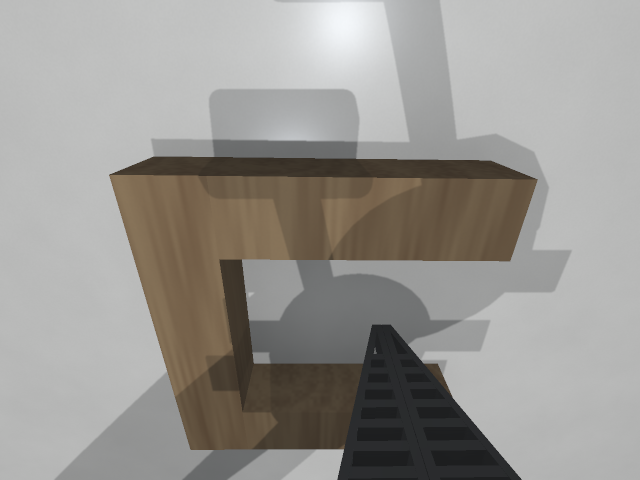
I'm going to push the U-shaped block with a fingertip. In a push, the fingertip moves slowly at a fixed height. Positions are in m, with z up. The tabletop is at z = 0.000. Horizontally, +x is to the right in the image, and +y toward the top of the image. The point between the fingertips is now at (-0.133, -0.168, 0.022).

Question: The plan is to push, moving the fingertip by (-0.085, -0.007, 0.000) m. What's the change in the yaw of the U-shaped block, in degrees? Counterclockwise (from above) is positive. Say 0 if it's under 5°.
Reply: 0

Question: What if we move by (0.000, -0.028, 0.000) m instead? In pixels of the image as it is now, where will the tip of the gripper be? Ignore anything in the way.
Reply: (375, 376)
